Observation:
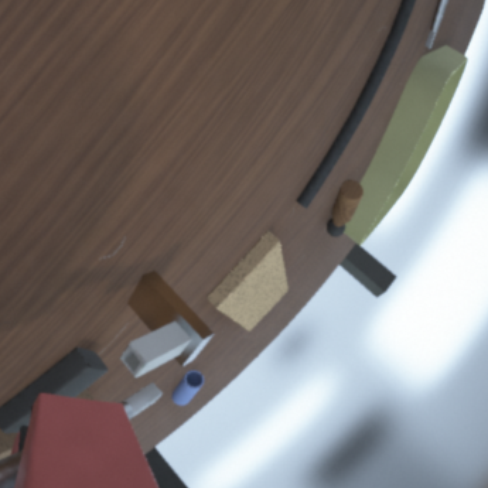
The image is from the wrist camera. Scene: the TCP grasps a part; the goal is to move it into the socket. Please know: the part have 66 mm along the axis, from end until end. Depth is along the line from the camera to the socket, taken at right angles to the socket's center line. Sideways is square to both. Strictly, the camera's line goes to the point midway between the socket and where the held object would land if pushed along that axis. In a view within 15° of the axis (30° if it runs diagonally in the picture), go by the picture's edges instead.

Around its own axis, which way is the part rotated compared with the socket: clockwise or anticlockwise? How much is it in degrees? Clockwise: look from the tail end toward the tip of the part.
Hard to tell from this view: probably between 20 deg clockwise and 14 deg anticlockwise. I'd look again from closer, or from another side.
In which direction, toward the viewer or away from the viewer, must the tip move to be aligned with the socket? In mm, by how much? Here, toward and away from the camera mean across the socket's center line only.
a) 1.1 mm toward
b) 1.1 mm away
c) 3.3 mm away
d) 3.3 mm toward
c
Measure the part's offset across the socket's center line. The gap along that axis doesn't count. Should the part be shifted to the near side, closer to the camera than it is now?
No
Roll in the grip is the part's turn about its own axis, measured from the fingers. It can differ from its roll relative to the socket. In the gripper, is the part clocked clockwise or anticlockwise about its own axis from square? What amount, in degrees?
Hard to tell from this view: probably between 30 deg clockwise and 4 deg anticlockwise. A closer look or another angle would help.
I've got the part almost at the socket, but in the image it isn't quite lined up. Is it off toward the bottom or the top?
bottom
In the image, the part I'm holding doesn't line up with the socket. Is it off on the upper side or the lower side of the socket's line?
lower
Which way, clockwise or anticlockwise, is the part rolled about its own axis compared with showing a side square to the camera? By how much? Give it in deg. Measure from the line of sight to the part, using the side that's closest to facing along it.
Can't tell exactly from this view: probably between 4 deg clockwise and 29 deg anticlockwise. A closer look or another angle would help.
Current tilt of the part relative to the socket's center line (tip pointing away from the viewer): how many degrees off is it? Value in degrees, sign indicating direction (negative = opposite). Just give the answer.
3
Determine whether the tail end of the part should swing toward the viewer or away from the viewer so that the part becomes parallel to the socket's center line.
Away
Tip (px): [154, 391]
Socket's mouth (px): [132, 360]
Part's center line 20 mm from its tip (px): [93, 430]
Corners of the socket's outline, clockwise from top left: [130, 349], [141, 362], [133, 372], [123, 359]
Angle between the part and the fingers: 52 deg
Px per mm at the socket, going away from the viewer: 2.5
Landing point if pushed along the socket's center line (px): [157, 390]
